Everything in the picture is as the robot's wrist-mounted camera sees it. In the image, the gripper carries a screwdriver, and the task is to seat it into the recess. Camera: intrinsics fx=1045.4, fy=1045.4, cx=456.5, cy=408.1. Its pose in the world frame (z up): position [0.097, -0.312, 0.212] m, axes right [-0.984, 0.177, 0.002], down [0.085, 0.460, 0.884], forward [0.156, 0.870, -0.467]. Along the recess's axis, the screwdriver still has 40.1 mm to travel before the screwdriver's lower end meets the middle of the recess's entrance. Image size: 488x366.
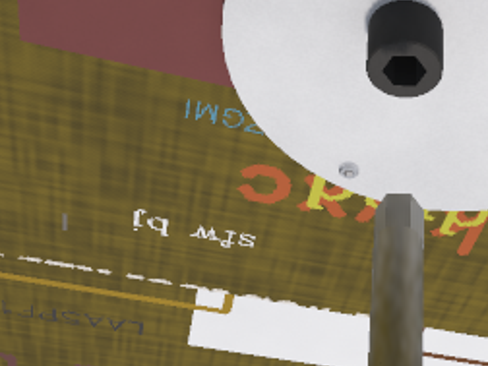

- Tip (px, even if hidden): (399, 208)
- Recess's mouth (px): (404, 71)
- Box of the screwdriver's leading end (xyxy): [379, 194, 419, 221]
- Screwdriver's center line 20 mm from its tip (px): (397, 282)
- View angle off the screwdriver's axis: 42 degrees
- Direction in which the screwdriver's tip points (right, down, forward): [-0.02, -0.80, 0.60]
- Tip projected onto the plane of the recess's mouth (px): (403, 57)
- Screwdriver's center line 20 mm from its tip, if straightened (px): (396, 293)
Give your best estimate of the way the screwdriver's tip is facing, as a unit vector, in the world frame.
[0.04, 0.16, -0.99]
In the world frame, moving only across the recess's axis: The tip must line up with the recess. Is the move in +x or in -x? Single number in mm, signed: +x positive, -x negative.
0.7
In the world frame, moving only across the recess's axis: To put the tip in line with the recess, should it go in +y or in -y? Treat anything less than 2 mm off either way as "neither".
+y
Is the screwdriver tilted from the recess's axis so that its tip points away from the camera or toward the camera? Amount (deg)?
9 degrees away
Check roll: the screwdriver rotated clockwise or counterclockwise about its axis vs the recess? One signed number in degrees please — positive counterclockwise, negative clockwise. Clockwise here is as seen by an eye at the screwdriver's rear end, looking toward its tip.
1
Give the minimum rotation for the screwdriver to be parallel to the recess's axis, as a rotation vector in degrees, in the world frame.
[-9, 2, 0]
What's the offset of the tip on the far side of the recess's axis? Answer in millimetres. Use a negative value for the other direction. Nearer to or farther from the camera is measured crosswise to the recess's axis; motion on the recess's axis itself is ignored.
-3.7
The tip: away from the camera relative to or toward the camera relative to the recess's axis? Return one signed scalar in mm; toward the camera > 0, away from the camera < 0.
3.7
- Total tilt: 9 degrees
